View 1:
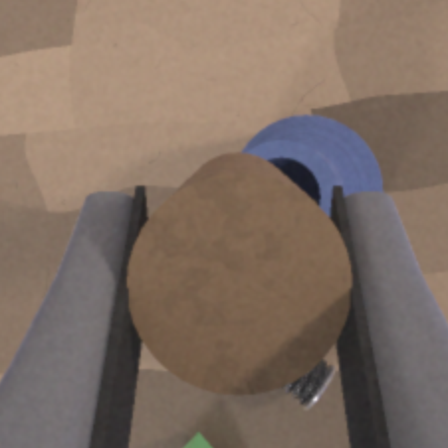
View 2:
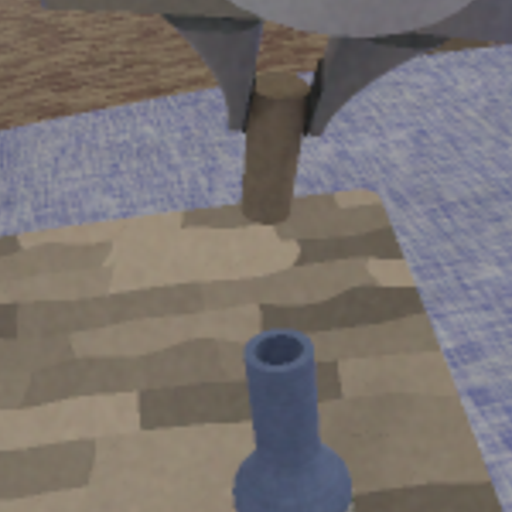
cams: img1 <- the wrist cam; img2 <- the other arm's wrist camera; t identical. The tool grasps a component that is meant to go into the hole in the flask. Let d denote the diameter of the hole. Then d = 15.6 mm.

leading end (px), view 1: [237, 207]
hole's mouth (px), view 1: [281, 196]
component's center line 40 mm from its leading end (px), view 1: [239, 282]
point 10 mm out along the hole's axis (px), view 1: [275, 197]
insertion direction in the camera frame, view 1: [0.17, 0.04, 0.99]
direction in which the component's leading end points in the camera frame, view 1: [-0.01, -0.05, 1.00]
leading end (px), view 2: [265, 210]
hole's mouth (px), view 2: [278, 349]
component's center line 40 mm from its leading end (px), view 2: [279, 88]
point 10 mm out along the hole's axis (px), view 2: [276, 324]
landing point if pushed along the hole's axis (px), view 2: [278, 349]
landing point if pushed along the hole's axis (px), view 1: [281, 196]
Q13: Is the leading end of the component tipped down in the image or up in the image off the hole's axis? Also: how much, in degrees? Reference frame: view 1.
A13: up, 5 deg
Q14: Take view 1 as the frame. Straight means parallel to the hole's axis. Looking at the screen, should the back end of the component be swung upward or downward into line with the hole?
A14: upward
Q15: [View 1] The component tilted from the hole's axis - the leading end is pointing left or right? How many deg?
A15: left, 10 deg
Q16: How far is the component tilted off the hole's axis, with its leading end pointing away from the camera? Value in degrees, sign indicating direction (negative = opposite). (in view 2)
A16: 5
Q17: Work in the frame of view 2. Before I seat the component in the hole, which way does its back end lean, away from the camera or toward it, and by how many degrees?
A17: Toward the camera, by 5 degrees.
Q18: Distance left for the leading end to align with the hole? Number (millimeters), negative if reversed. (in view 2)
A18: 0.0
